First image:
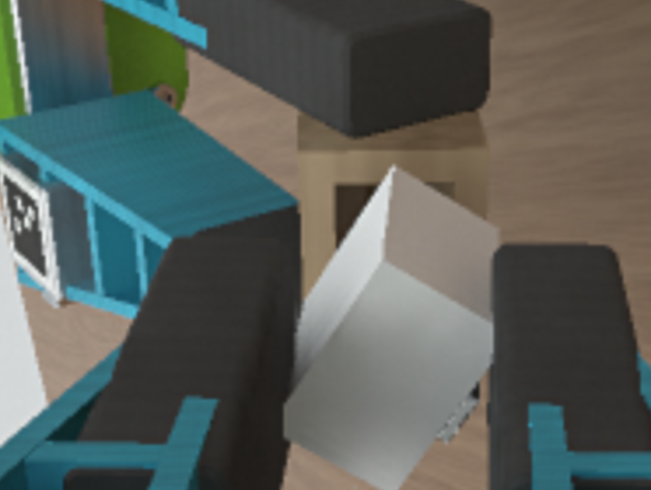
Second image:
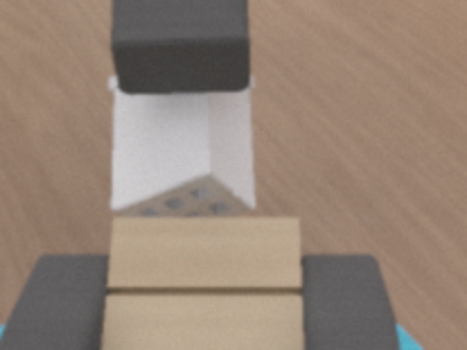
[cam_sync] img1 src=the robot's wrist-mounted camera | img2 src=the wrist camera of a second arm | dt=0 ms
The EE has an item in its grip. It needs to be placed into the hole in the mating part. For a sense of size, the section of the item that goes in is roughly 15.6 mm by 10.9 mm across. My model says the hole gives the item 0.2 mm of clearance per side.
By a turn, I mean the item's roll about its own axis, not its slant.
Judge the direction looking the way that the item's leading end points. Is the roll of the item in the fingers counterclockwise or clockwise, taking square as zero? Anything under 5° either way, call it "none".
Clockwise

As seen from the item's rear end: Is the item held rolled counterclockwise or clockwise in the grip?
Clockwise

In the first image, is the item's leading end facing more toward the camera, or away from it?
Away
